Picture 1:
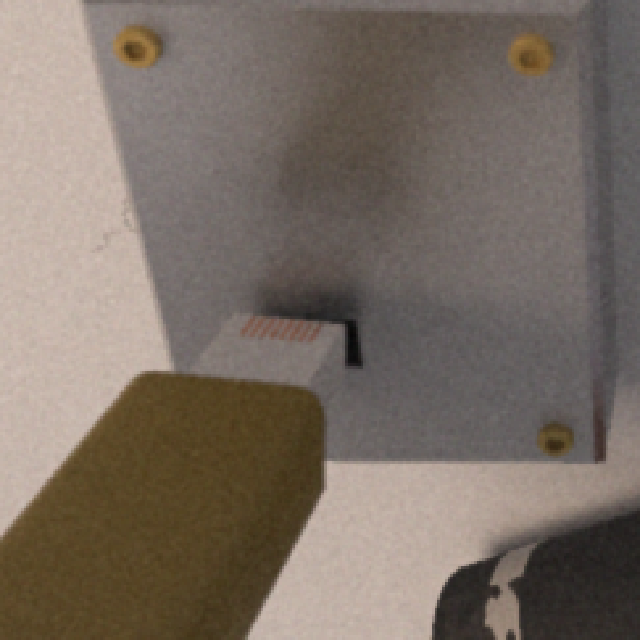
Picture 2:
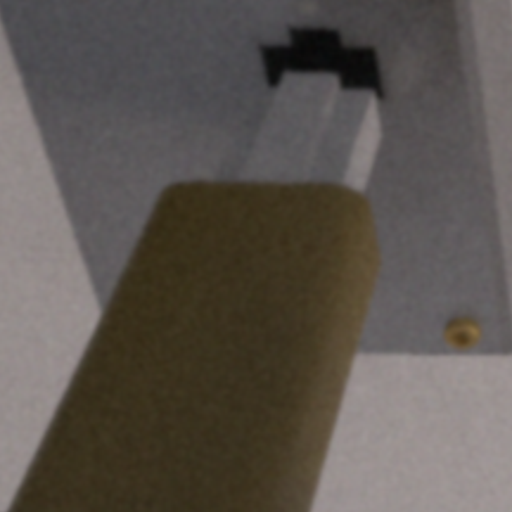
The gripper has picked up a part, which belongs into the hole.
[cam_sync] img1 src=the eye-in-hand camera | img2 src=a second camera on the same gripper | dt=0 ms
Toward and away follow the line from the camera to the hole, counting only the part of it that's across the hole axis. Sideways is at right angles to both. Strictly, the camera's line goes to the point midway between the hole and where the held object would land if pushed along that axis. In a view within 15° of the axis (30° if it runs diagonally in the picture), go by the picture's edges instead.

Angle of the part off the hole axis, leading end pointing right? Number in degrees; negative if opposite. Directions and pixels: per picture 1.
+6
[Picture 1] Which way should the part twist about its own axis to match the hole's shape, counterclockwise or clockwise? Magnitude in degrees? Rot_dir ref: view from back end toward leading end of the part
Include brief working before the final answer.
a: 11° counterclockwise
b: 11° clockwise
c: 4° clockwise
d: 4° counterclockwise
Across its leading end, its midline runs from [235, 338] to [345, 349]
Matched to the hole, that would run from [236, 342] to [345, 346]
So it's rolled about 4° clockwise
Answer: d
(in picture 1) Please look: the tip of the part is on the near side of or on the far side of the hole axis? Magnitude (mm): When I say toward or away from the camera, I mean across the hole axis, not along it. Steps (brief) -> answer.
Picture 1: leading end at [290, 344], hole at [305, 343]
Picture 2: leading end at [319, 109], hole at [322, 72]
Let g be the gap along the axis, d the offset away from picture 1's camera, and s the offset to the right in picture 1
s ≈ -1.4 mm
In picture 1 it looks 0.5 mm out along the axis: 0.71 g + 0.7 d = 0.5
In picture 2 it looks 3.5 mm out along the axis: 0.66 g - 0.75 d + 0.1 s = 3.5
Solving: g = 2.9 mm, d = -2.3 mm
Answer: 2.3 mm to the near side
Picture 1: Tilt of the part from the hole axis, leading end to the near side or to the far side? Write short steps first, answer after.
Leading end at [290, 344]
30 mm back along its center line: [154, 549]
If it were straight, that would be at [181, 590]
The difference has a component of 27.6 px to the near side
At about 7.82 px/mm, that's 27.6 / 7.82 = 3.5 mm
Its back end leans asin(3.5 / 30) = 7° that way, so its leading end points to the far side
Answer: far side
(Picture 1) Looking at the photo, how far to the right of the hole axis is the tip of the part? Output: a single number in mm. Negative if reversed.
-1.4
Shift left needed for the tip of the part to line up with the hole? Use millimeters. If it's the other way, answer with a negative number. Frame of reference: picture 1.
-1.4
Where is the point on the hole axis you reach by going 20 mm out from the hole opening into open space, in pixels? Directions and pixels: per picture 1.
[242, 490]
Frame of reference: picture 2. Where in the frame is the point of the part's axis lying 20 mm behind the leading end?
[258, 271]
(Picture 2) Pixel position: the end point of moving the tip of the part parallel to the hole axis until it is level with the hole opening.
[329, 92]
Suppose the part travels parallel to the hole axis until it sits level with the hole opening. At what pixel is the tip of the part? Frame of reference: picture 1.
[299, 325]
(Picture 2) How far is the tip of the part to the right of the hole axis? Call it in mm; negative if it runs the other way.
+1.6
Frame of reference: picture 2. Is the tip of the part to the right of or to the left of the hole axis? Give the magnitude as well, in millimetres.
1.6 mm right
